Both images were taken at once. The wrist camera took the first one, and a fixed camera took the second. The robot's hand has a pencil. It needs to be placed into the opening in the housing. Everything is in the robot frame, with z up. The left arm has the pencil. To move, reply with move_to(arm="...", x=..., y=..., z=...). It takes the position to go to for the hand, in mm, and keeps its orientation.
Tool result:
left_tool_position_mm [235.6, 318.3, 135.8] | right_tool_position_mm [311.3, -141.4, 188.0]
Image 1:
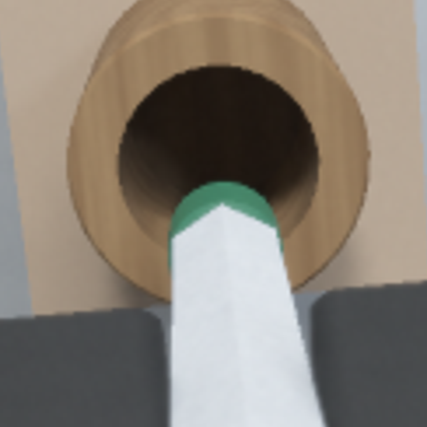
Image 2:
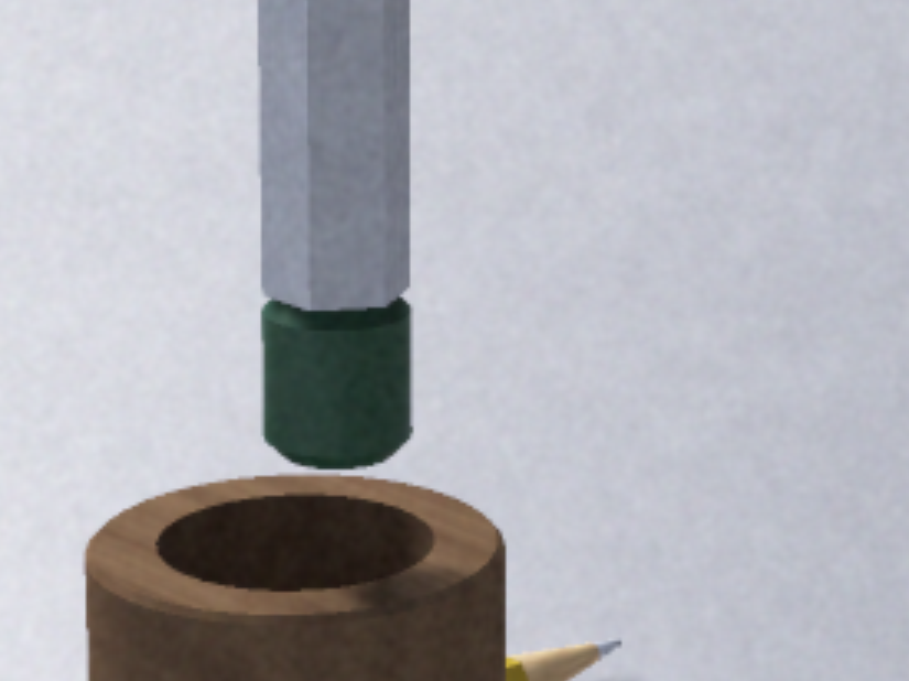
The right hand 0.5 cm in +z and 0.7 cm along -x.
move_to(arm="right", x=304.3, y=-141.4, z=193.0)
